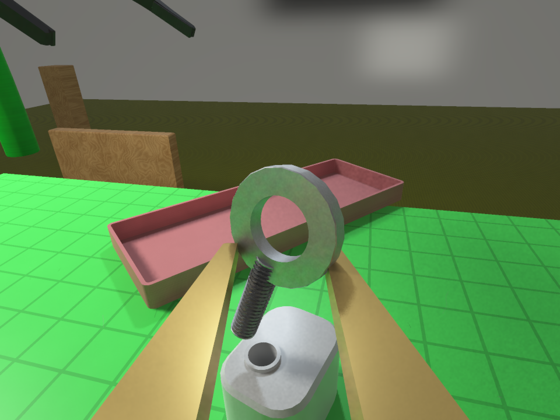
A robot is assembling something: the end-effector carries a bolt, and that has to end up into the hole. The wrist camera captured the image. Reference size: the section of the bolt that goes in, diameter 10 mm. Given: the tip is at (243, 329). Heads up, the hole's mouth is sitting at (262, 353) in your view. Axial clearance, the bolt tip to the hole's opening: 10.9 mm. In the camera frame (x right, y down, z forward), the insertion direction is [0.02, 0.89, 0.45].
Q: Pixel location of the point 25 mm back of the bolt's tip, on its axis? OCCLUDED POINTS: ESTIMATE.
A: (263, 278)
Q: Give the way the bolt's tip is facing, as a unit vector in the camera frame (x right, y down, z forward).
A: [-0.32, 0.85, 0.42]
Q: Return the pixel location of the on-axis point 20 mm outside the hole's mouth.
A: (259, 314)
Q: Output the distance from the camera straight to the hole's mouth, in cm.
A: 14.1 cm
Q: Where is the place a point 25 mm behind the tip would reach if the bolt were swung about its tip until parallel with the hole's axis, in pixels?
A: (237, 275)
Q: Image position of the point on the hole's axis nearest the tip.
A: (261, 333)
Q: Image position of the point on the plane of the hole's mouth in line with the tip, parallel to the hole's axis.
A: (245, 350)
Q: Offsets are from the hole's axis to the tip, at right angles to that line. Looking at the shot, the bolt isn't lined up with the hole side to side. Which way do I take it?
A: Right
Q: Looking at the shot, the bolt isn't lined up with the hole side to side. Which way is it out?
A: Left
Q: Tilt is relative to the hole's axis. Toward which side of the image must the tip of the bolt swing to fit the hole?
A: Right
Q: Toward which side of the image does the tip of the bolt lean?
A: Left
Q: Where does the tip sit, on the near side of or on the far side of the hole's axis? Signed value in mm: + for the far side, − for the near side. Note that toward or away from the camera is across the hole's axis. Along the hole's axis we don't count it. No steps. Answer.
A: 2.7
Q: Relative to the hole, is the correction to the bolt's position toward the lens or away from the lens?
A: Toward the lens
